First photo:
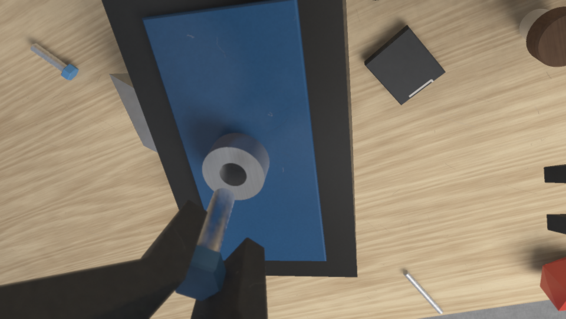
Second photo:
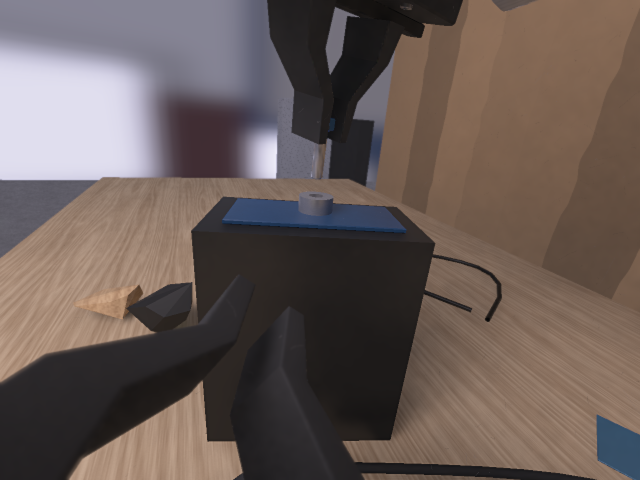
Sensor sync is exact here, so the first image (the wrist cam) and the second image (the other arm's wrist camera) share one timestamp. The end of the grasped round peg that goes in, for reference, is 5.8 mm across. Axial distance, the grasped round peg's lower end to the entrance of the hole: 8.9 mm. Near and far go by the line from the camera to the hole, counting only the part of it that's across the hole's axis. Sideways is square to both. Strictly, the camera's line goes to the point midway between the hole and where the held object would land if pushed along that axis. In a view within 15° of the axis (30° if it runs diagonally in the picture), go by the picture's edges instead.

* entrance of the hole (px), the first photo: (233, 174)
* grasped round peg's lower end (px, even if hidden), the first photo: (224, 195)
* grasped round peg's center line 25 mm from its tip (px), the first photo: (200, 266)
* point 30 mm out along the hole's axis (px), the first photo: (196, 254)
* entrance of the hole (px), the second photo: (316, 195)
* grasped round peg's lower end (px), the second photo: (316, 178)
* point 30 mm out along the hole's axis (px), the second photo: (320, 135)
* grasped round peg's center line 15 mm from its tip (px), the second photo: (320, 148)
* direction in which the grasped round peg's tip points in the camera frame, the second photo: [-0.12, 0.89, 0.44]
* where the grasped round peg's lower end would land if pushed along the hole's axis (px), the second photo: (315, 195)
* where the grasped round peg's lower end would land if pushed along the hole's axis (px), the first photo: (233, 176)
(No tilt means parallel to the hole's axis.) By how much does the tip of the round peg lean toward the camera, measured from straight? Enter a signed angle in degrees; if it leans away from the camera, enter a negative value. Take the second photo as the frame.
-5°
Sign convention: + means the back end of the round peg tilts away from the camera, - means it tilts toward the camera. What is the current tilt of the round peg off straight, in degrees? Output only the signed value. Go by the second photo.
-5
